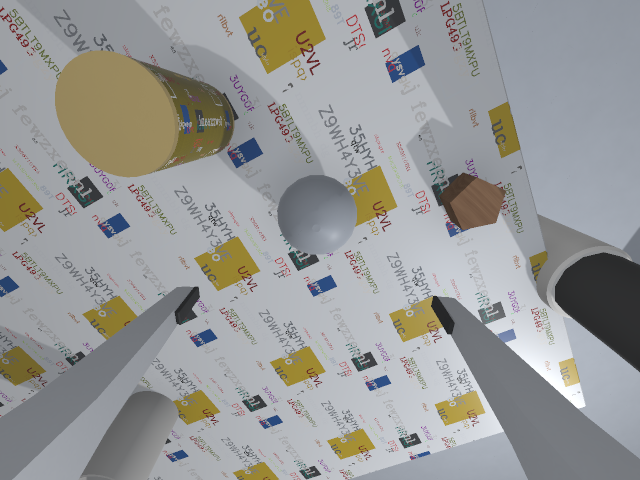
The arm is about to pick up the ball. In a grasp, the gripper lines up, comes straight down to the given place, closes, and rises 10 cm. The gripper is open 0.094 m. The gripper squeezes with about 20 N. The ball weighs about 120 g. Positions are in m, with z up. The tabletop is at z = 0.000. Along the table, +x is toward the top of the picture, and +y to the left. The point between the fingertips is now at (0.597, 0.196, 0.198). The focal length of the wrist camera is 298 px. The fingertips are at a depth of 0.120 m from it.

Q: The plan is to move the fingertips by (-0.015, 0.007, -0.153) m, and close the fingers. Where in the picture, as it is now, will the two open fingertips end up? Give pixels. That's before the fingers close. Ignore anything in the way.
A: (260, 216) and (364, 221)

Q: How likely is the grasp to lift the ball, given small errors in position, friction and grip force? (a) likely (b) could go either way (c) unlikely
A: a

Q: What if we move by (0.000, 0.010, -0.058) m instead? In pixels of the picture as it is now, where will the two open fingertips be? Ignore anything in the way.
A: (221, 239) and (381, 245)

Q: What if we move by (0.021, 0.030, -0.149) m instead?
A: (228, 176) and (340, 180)
